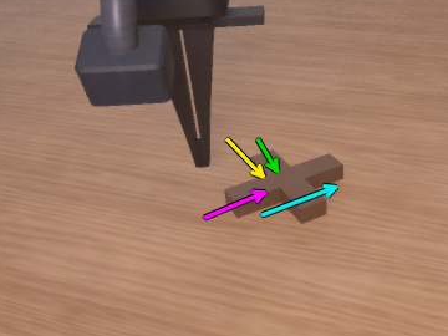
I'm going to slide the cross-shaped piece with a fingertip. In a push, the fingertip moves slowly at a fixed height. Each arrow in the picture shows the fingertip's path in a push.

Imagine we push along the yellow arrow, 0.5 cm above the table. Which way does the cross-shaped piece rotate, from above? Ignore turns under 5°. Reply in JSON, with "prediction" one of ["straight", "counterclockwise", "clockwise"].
{"prediction": "counterclockwise"}
